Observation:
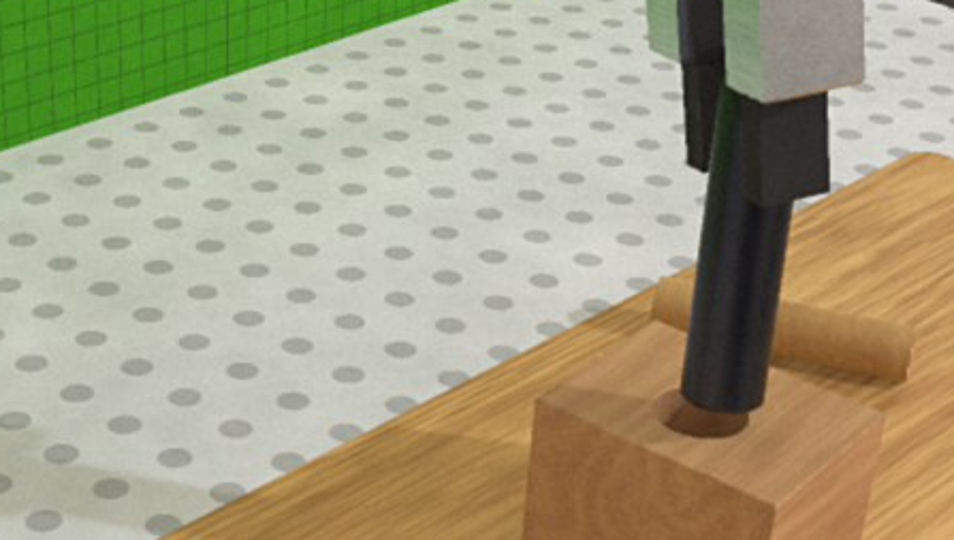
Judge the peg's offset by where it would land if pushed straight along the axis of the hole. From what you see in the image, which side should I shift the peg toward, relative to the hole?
The left
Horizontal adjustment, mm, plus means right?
-5.2 mm
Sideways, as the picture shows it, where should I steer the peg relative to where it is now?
Further left
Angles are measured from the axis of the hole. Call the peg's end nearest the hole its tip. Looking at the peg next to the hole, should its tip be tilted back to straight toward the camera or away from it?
Its tip should be tilted back away from the camera.
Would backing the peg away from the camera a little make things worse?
No
